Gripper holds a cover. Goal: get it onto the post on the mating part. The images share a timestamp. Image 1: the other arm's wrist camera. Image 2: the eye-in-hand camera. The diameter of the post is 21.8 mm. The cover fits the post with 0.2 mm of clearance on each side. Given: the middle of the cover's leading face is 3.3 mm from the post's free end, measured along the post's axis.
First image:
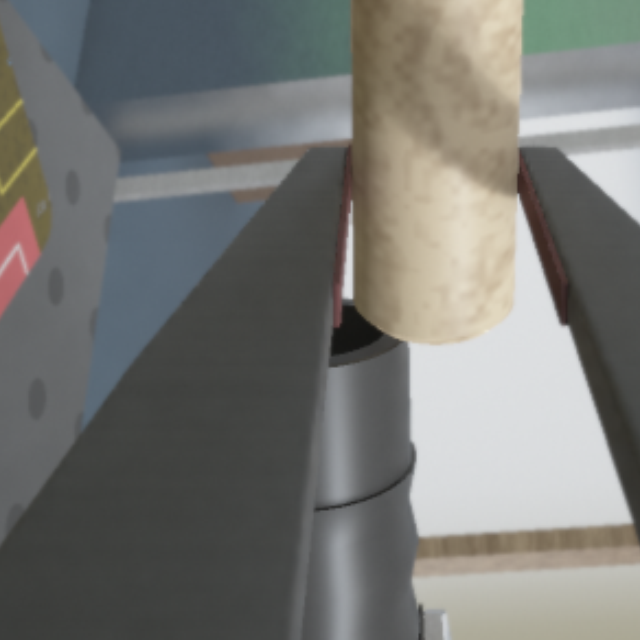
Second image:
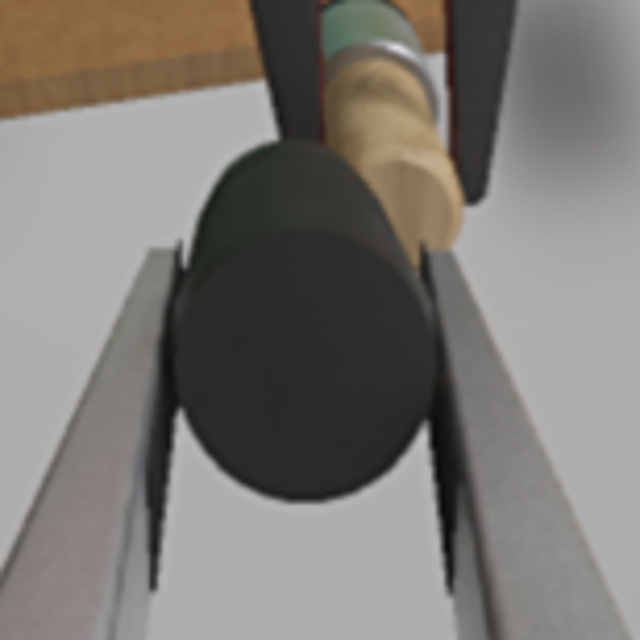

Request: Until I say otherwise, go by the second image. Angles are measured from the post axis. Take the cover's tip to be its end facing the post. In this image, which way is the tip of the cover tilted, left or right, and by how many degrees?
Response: Left, 2 degrees
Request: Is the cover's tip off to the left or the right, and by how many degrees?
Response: The left, 2°
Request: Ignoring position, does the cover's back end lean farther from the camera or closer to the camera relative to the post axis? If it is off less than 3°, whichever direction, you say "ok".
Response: closer
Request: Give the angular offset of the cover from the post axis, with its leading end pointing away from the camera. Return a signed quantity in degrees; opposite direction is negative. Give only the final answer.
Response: 11
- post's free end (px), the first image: (433,309)
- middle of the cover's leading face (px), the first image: (305,328)
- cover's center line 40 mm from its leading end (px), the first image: (312,616)
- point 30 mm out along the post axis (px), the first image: (431,503)
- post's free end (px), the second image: (397,215)
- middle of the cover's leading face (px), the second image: (290,229)
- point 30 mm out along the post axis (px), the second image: (417,298)
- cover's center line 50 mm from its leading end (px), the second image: (299,314)
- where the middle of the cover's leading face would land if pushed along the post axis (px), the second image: (290,221)
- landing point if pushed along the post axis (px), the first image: (305,306)
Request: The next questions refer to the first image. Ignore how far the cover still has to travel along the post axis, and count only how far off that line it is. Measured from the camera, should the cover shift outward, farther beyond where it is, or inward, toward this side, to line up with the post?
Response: Inward
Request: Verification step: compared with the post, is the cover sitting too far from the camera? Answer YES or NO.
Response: YES
